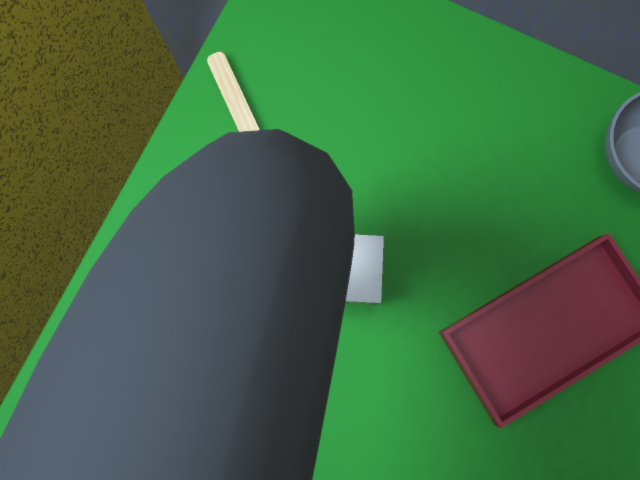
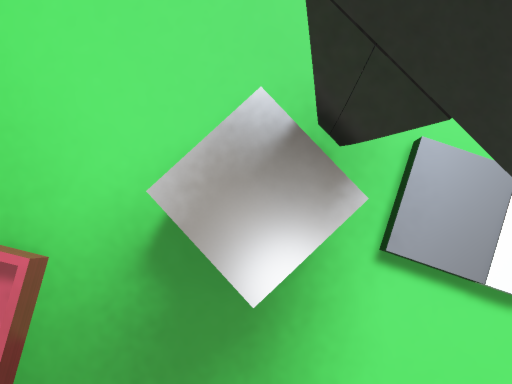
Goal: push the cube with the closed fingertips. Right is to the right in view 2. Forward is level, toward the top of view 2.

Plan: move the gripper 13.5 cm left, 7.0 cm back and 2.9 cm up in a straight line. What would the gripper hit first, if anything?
The cube
